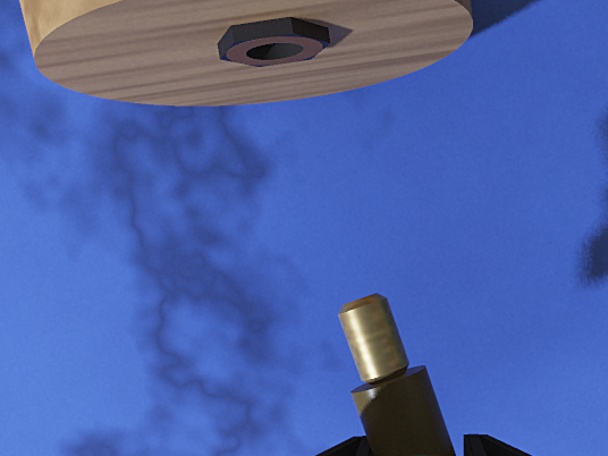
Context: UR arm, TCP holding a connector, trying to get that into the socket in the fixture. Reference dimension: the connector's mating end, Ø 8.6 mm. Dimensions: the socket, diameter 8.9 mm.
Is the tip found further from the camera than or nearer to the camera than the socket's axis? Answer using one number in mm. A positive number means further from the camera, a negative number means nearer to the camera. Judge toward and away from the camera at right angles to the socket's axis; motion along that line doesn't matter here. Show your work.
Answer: Tip at (359, 298), socket at (275, 51)
Gap along the axis ≈ 38.7 mm
Pushed straight in, it lands at (321, 39)
Its miss has a component of 7.1 px nearer to the camera
Scale that way ≈ 1.92 px/mm
Offset = 7.1 / 1.92 = 3.7 mm
=> -3.7
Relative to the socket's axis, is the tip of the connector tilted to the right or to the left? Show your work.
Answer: Tip at (359, 298)
20 mm back along its center line: (399, 412)
If it were straight, that would be at (377, 415)
The difference has a component of 22.3 px to the right
At about 5.87 px/mm, that's 22.3 / 5.87 = 3.8 mm
Its back end leans asin(3.8 / 20) = 11° that way, so its tip points to the left
=> left
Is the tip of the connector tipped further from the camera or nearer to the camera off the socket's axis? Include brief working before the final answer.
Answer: If it were straight, the connector would be seen about 94° from end-on
It's seen about 89° from end-on
Its back end leans 94 - 89 = 5° nearer to the camera, so its tip points further from the camera
=> further
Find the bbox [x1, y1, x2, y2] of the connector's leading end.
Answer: [342, 292, 377, 304]
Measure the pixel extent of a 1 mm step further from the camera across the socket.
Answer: 1.9
